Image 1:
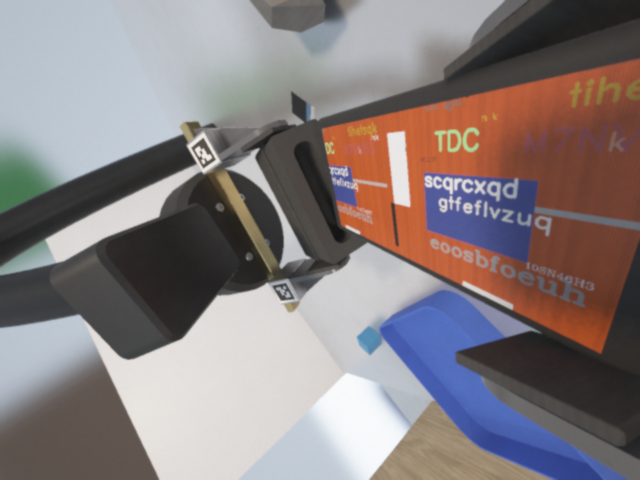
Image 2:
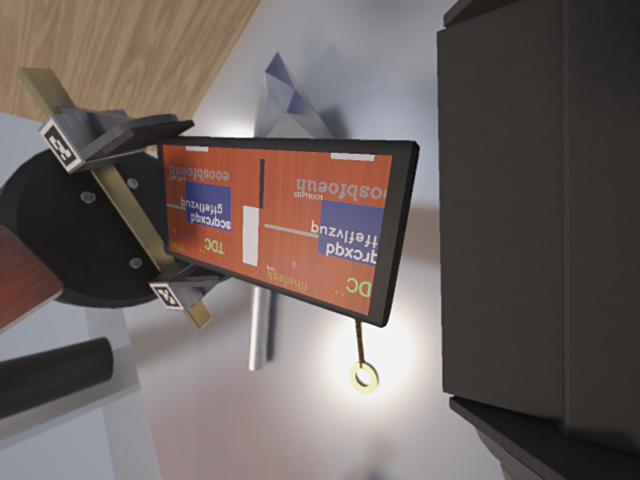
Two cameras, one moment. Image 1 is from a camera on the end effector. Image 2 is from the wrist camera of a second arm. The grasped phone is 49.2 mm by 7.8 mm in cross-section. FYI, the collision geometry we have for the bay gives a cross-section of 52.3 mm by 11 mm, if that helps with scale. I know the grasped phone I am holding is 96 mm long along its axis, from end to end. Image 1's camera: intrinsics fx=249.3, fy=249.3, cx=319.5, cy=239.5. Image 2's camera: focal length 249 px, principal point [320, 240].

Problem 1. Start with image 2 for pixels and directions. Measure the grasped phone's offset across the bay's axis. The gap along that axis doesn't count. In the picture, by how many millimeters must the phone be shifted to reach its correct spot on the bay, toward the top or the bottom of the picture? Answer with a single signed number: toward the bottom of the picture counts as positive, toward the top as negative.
-6 mm

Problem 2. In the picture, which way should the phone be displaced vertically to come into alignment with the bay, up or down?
Up

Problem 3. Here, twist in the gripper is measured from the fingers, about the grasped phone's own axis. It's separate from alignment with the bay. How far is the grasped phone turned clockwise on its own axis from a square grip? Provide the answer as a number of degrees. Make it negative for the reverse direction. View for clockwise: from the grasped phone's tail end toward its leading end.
-19

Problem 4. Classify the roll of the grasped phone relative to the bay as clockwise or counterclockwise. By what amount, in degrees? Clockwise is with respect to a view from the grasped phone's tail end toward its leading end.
clockwise, 8°

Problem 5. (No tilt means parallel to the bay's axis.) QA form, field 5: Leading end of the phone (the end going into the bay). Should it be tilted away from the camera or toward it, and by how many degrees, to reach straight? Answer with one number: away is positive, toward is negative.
-3°

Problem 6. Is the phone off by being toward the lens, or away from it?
Away from the lens, 4 mm.

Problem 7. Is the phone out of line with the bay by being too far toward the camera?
No
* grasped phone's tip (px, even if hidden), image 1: [334, 177]
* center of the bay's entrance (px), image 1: [324, 194]
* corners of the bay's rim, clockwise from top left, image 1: [290, 147], [310, 138], [354, 235], [337, 246]
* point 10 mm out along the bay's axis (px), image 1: [333, 192]
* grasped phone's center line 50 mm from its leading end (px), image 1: [420, 191]
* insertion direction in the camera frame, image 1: [-0.38, -0.09, 0.92]
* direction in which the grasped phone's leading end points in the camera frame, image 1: [-0.41, -0.29, 0.86]
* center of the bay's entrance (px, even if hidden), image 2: [443, 217]
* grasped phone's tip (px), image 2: [402, 243]
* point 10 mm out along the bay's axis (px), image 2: [397, 220]
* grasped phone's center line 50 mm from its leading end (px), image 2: [251, 214]
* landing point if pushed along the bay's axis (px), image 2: [444, 242]
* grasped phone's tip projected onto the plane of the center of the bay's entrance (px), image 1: [326, 180]

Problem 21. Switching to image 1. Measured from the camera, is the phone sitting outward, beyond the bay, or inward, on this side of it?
Outward

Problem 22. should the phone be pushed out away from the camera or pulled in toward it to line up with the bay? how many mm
pulled in toward the camera, 2 mm

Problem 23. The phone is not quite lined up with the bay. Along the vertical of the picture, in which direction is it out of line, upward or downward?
Upward

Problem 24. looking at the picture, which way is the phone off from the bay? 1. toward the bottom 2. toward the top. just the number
2
